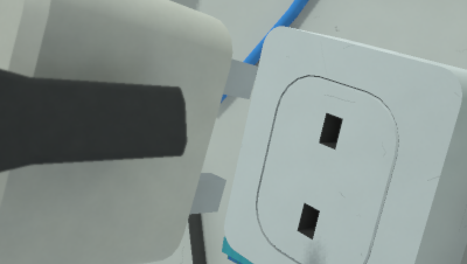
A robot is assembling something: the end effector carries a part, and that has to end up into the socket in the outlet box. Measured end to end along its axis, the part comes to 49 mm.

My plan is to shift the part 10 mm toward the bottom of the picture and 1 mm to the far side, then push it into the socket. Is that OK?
No. Swing the part's tail end 4° toward the bottom of the picture and 8° to the far side, pivoting on its leading end. Then make that move, and push it straight in.

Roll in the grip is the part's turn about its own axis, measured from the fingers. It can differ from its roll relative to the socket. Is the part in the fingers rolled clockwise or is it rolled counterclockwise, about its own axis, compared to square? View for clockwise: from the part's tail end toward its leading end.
clockwise
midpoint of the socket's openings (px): (319, 176)
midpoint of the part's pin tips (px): (231, 137)
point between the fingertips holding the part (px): (98, 132)
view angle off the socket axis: 39°
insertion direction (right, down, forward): [0.65, 0.01, 0.76]
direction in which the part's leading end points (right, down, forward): [0.54, 0.09, 0.84]
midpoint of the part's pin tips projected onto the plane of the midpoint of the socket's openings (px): (320, 134)
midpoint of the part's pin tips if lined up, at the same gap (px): (230, 188)
